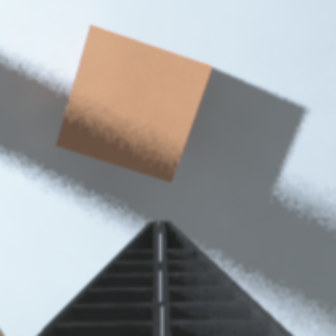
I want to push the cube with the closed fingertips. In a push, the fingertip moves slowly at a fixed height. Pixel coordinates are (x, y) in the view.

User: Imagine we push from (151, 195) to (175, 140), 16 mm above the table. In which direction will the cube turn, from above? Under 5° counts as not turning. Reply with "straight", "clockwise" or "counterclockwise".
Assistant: counterclockwise
